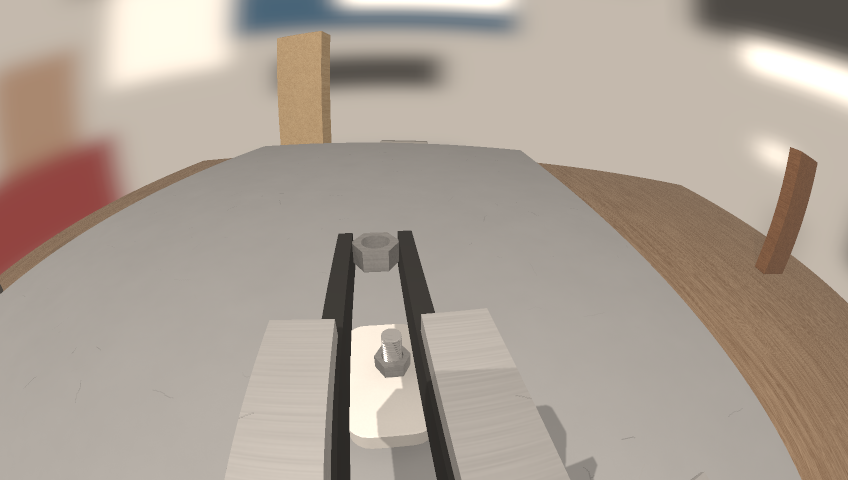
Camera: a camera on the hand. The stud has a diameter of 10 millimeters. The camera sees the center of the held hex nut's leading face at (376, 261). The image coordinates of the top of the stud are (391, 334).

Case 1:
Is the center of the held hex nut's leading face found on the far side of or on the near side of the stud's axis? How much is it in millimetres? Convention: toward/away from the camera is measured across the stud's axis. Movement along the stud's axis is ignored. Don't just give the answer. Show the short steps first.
Leading end at (376, 261), stud at (391, 334)
Gap along the axis ≈ 42.3 mm
Pushed straight on, it lands at (381, 339)
Its miss has a component of 4.6 px to the near side
Scale that way ≈ 1.48 px/mm
Offset = 4.6 / 1.48 = 3.1 mm
Final answer: near side, 3.1 mm
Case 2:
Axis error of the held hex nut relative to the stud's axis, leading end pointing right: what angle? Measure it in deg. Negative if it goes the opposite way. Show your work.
Leading end at (376, 261)
10 mm back along its center line: (375, 237)
If it were straight, that would be at (375, 237)
The difference has a component of 0.0 px left
At about 2.69 px/mm, that's 0.0 / 2.69 = 0.0 mm
Its rear end leans asin(0.0 / 10) = 0° that way
Final answer: 0
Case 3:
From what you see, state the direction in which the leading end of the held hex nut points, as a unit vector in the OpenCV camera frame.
[-0.03, 0.90, 0.44]
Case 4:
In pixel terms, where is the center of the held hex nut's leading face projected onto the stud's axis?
(387, 256)
